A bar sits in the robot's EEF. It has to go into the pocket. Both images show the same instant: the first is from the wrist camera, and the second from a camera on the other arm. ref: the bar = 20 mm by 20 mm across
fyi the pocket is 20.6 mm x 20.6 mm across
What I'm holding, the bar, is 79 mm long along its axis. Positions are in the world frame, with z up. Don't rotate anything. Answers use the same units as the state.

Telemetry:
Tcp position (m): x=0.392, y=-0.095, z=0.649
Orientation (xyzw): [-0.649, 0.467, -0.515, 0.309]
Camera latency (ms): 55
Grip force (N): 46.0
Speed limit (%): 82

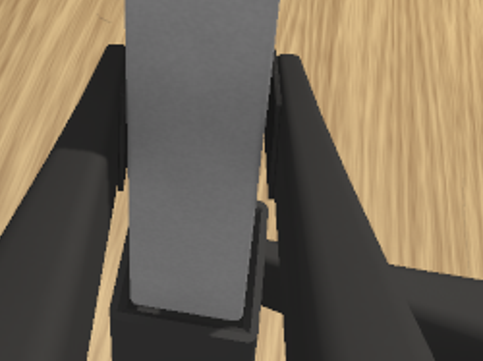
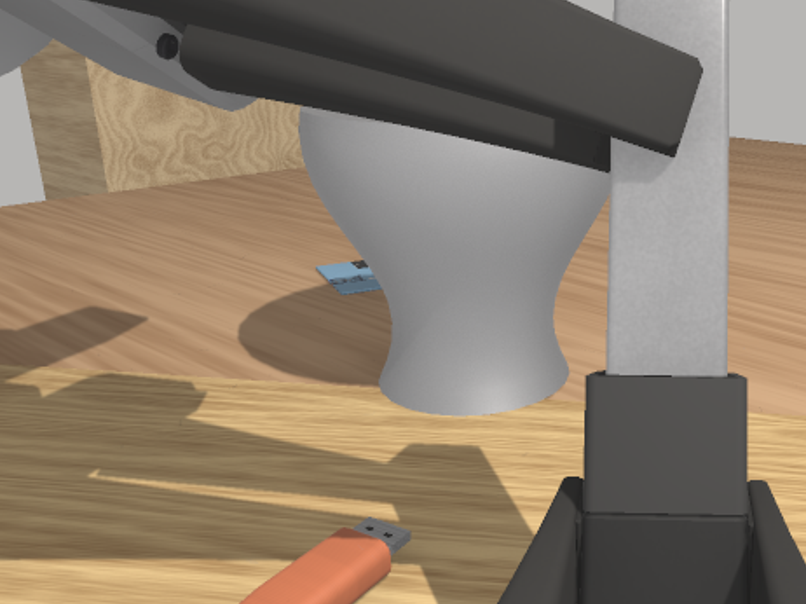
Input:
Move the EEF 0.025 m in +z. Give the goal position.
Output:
x=0.392, y=-0.095, z=0.674
